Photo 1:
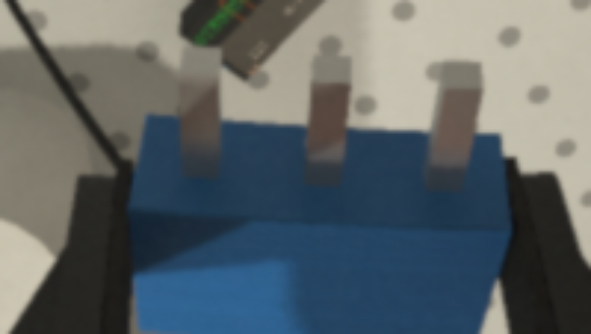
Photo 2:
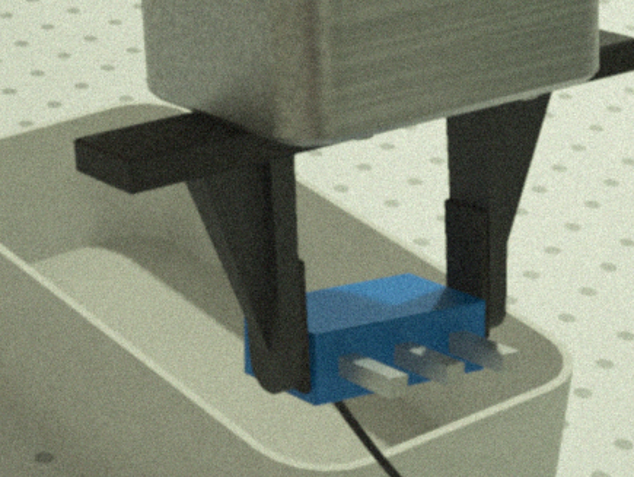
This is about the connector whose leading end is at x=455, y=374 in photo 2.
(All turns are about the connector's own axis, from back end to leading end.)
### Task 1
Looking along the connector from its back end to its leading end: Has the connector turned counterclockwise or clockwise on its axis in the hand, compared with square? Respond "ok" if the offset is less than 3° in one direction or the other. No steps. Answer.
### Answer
Counterclockwise

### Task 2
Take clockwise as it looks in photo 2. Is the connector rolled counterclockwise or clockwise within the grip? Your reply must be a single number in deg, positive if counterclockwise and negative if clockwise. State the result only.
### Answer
-5

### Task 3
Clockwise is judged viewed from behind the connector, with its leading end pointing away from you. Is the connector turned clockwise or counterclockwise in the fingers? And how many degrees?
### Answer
5° counterclockwise
